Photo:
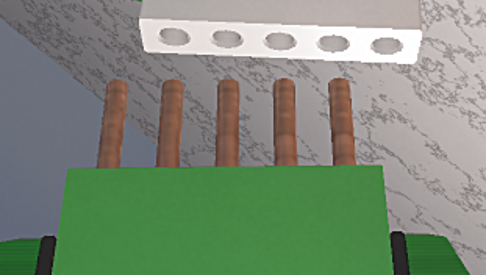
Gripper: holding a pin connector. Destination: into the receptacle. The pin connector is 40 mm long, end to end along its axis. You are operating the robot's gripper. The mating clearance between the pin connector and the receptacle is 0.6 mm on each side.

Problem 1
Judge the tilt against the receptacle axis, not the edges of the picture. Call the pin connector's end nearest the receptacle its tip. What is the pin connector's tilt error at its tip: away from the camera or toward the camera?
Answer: The tip is off by 7° away from the camera.
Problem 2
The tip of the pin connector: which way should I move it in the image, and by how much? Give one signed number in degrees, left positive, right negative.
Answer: -3°
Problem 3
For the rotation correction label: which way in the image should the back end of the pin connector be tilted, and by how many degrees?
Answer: Left, 3°
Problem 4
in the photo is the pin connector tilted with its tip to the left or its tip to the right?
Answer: left
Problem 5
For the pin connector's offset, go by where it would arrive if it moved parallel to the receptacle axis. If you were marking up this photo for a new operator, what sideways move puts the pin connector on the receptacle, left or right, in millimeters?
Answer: Right, 7.1 mm
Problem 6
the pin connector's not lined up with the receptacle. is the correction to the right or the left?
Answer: to the right
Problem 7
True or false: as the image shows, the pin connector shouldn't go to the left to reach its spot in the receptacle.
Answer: True
